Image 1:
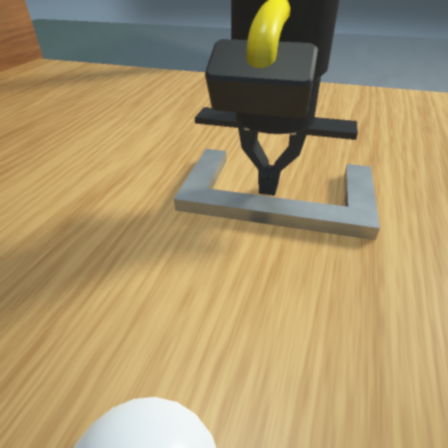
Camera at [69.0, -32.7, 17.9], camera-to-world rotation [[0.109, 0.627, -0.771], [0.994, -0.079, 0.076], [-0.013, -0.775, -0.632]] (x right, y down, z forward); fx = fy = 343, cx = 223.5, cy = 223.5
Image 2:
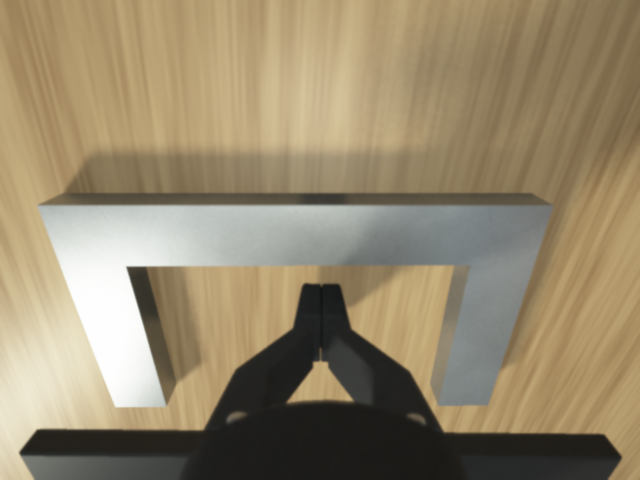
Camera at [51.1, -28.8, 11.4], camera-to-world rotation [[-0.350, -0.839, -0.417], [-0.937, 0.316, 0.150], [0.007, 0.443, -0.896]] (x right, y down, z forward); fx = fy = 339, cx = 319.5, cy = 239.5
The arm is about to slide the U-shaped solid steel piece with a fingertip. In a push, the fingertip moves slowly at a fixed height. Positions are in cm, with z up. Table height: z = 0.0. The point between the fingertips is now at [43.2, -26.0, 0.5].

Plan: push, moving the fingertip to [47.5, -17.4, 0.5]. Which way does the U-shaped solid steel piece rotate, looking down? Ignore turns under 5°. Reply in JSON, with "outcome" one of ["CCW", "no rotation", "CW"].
{"outcome": "no rotation"}
